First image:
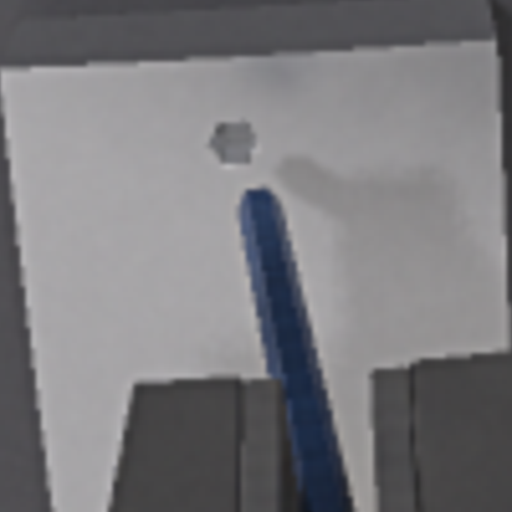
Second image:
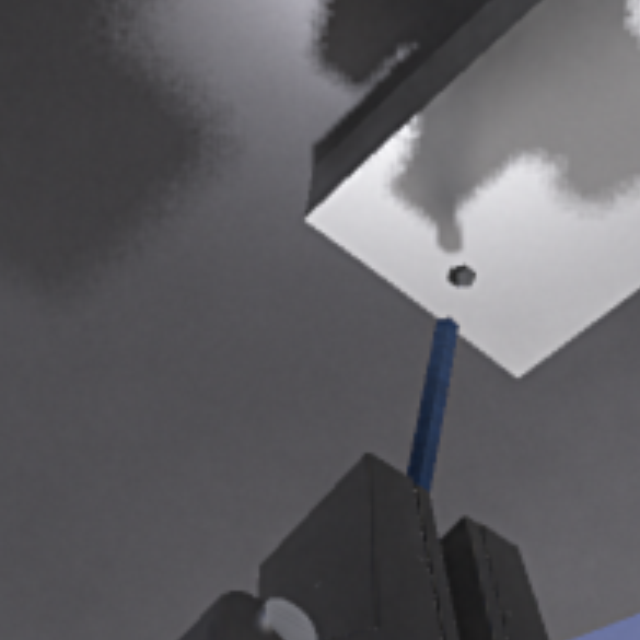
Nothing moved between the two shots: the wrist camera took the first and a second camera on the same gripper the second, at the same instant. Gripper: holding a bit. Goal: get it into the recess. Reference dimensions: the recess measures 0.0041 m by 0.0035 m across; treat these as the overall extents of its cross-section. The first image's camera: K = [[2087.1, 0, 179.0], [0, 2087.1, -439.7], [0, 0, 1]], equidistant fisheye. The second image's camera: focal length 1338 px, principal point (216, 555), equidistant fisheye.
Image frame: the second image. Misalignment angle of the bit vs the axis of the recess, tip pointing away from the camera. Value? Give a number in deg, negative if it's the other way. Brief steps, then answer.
Tip at (447, 326)
20 mm back along its center line: (429, 424)
If it were straight, that would be at (444, 435)
The difference has a component of 10.1 px closer to the camera
At about 6.26 px/mm, that's 10.1 / 6.26 = 1.6 mm
Its rear end leans asin(1.6 / 20) = 5° that way, so its tip points farther from the camera
=> 5
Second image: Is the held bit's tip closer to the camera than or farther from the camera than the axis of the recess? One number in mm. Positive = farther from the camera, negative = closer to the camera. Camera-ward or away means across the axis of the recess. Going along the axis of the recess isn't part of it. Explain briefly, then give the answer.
The second image: tip at (447, 326), recess at (461, 276)
The first image: tip at (259, 204), recess at (234, 143)
Let g be the gap along the axis, d the offset away from the second image's camera, and s the offset to the right in the second image
s ≈ -1.8 mm
In the second image it looks 6.3 mm out along the axis: 0.6 g + 0.8 d + 0.01 s = 6.3
In the first image it looks 4.4 mm out along the axis: 0.38 g - 0.54 d + 0.75 s = 4.4
Solving: g = 12.8 mm, d = -1.7 mm
=> -1.7
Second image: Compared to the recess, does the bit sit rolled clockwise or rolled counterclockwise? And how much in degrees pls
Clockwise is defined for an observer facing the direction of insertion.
Can't tell exactly from this view: probably between 6° clockwise and 25° counterclockwise. I'd look again from closer, or from another side.
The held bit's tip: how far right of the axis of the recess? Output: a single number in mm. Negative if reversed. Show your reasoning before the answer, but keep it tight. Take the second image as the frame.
Tip at (447, 326), recess at (461, 276)
Gap along the axis ≈ 12.6 mm
Pushed straight in, it lands at (448, 267)
Its miss has a component of 13.5 px left
Scale that way ≈ 7.43 px/mm
Offset = 13.5 / 7.43 = 1.8 mm
=> -1.8
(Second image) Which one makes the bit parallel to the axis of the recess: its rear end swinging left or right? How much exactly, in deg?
Right, 5°
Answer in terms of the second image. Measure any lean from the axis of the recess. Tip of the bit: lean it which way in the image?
Left
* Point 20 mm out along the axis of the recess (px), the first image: (221, 249)
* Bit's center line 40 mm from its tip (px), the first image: (317, 477)
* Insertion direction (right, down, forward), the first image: [0.07, -0.11, 0.99]
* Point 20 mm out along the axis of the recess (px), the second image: (460, 374)
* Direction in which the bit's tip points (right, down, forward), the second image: [0.23, -0.69, 0.68]
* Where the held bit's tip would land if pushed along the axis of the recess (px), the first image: (264, 141)
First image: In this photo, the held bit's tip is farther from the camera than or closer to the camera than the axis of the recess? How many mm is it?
Closer, 0.5 mm
